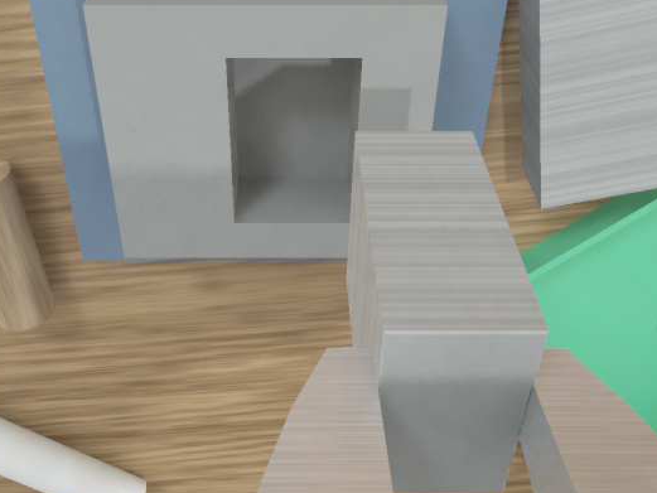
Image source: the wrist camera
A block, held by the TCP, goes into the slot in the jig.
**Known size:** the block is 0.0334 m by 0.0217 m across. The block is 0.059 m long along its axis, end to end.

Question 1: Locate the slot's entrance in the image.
x=293, y=146
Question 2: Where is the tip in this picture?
x=404, y=208
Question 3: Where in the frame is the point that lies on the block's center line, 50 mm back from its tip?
x=440, y=380
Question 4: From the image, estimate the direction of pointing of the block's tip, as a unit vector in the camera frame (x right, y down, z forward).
[0.00, -0.67, 0.75]
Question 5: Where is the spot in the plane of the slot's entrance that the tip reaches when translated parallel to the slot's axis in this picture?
x=389, y=137
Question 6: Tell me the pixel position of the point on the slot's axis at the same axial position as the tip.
x=294, y=218
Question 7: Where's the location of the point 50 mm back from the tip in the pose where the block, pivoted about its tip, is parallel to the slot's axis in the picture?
x=440, y=380
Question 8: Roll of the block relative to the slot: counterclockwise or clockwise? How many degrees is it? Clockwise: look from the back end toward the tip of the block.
0°
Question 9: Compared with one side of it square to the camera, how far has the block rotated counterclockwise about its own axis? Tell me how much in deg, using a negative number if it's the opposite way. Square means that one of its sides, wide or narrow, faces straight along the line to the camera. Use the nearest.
-16
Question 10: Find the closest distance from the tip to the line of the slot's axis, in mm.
22 mm
